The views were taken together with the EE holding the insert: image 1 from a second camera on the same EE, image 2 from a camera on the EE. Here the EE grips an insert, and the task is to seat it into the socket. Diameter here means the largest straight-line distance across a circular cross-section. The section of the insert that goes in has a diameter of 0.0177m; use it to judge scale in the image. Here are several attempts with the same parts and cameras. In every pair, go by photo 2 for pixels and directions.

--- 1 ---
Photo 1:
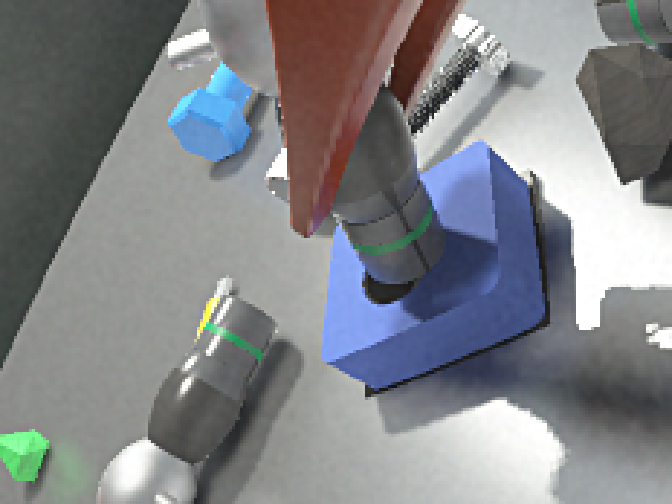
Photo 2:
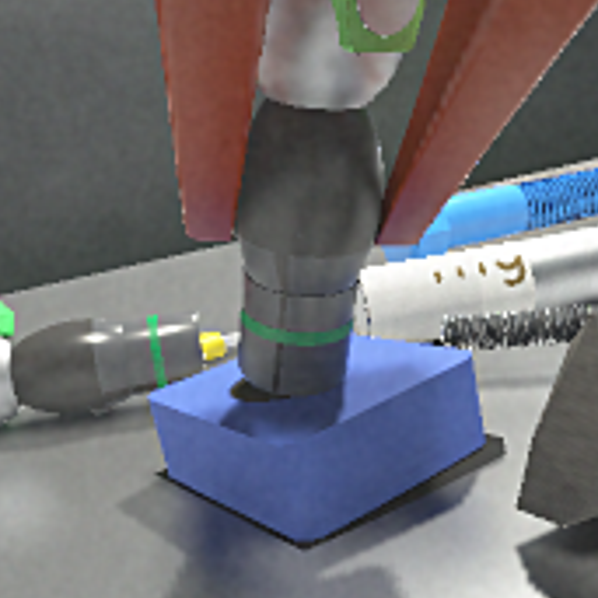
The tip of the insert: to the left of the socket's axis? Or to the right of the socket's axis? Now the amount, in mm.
right, 1.5 mm
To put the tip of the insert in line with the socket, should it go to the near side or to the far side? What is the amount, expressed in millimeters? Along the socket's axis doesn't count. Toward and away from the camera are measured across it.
far side, 5.1 mm
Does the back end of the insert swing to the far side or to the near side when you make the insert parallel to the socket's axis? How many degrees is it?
far side, 14 degrees
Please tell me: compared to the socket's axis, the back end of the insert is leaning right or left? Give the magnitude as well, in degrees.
right, 16 degrees
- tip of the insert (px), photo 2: (291, 368)
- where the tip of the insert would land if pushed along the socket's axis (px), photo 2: (295, 387)
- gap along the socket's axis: 3.2 mm

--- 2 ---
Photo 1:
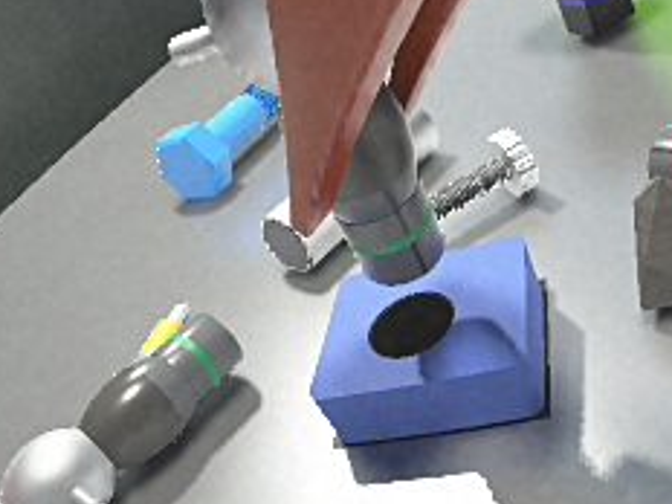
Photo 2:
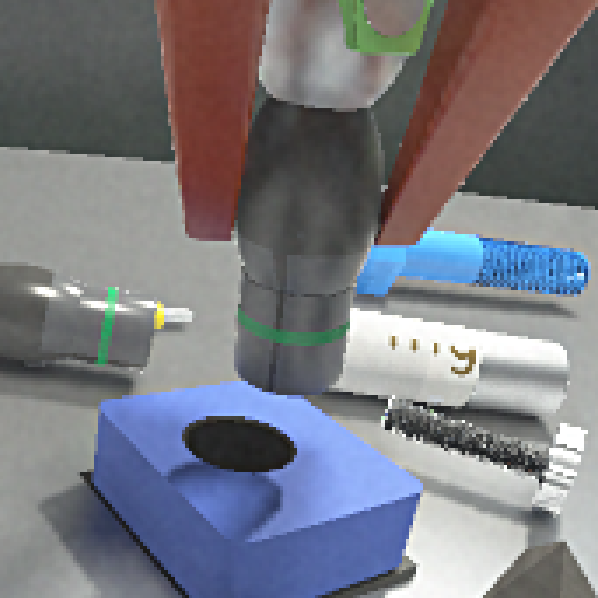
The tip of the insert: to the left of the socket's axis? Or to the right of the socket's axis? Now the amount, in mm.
right, 5.5 mm
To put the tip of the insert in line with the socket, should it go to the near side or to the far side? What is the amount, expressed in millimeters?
far side, 0.5 mm
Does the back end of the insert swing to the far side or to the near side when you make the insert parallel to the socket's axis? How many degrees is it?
far side, 6 degrees
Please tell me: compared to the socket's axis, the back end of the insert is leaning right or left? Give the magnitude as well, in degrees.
left, 3 degrees
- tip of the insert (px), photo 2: (286, 368)
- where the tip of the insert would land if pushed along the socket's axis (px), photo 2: (271, 449)
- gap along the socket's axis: 15.0 mm

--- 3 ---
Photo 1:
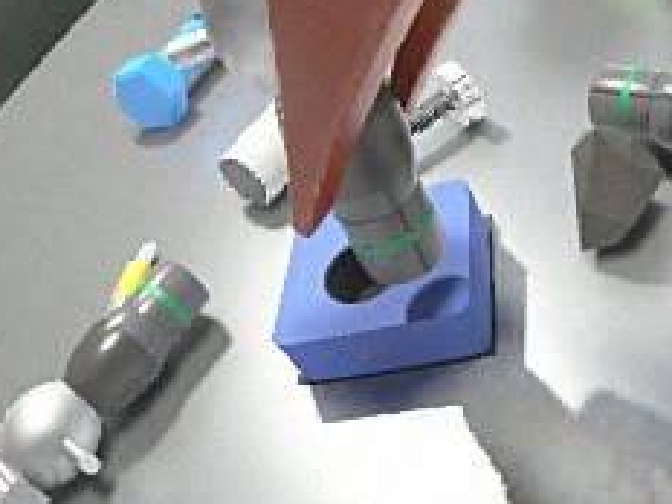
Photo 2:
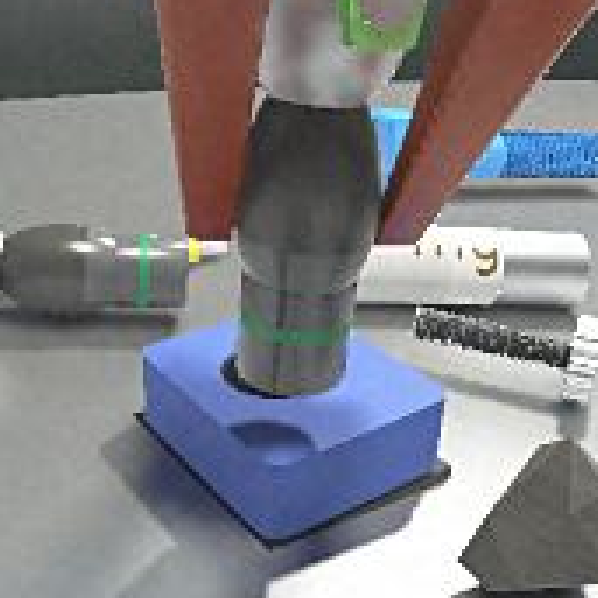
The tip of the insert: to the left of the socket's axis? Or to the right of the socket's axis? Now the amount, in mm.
right, 2.7 mm
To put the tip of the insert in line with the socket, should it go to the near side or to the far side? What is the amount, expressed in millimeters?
far side, 16.2 mm
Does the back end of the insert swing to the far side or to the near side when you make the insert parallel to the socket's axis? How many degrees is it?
near side, 1 degree
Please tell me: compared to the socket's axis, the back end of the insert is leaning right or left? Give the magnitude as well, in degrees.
right, 4 degrees
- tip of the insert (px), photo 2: (289, 369)
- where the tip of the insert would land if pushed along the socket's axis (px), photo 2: (287, 419)
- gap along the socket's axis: 9.6 mm

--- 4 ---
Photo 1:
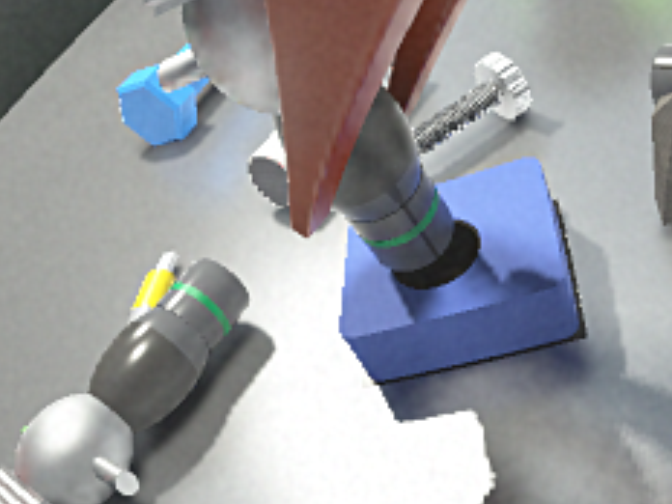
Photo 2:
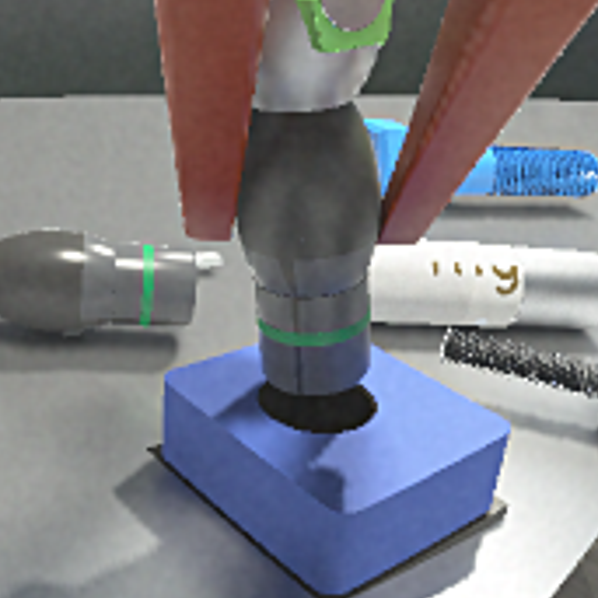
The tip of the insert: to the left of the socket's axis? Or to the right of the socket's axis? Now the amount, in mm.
left, 0.9 mm
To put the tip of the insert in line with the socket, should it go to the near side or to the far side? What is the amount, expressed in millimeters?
near side, 3.3 mm
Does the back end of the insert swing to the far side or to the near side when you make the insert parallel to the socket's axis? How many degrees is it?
far side, 3 degrees
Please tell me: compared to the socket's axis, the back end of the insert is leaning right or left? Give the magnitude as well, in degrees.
left, 8 degrees
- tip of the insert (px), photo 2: (315, 367)
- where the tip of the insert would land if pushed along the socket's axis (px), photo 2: (313, 389)
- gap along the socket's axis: 4.2 mm

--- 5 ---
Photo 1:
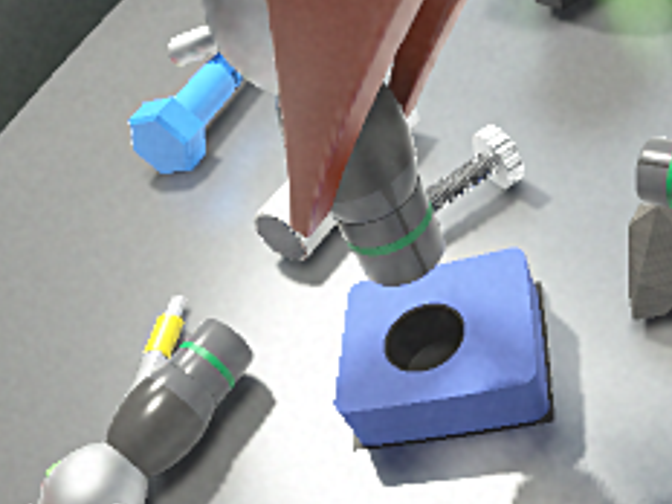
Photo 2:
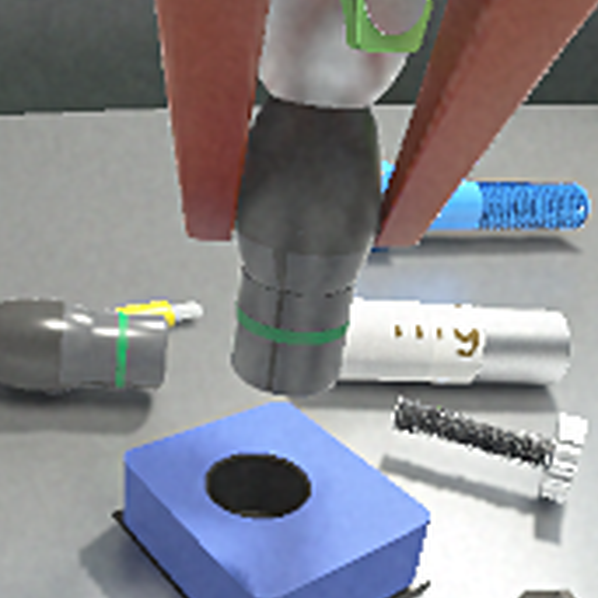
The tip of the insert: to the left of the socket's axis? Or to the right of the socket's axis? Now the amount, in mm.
right, 2.7 mm
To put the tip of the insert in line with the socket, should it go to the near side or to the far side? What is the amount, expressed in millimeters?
far side, 3.7 mm
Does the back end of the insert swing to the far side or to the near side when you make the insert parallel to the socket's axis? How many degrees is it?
near side, 2 degrees
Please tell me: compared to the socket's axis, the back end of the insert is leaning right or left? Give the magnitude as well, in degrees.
right, 2 degrees
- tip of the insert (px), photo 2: (285, 369)
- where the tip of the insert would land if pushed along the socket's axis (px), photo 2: (271, 498)
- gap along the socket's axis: 26.6 mm

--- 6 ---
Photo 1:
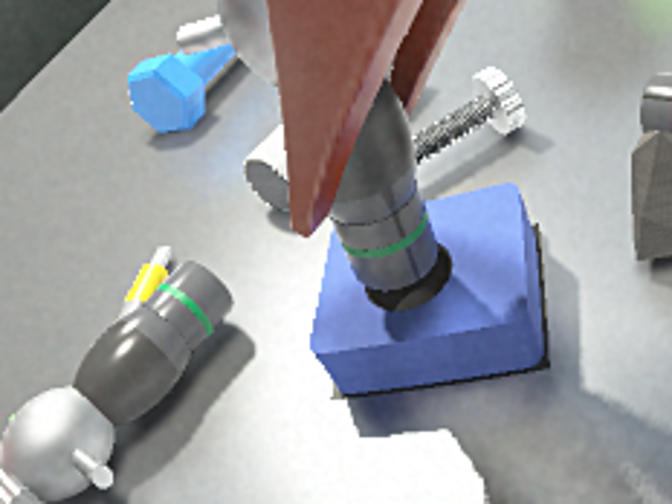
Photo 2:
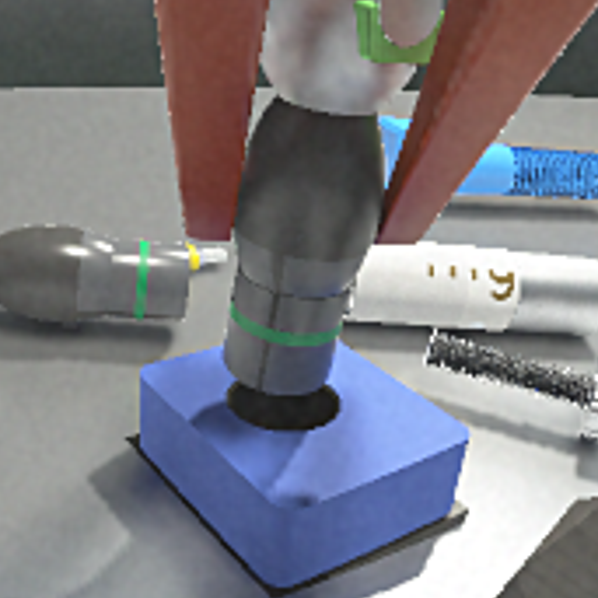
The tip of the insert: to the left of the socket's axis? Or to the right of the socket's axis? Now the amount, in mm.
left, 1.8 mm
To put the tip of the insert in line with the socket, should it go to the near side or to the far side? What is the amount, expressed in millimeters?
far side, 1.8 mm
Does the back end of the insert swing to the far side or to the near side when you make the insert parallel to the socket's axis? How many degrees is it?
far side, 1 degree
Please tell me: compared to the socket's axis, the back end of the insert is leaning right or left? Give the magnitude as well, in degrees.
right, 5 degrees
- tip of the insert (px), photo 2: (275, 366)
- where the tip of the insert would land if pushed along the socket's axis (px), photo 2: (272, 404)
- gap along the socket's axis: 7.3 mm
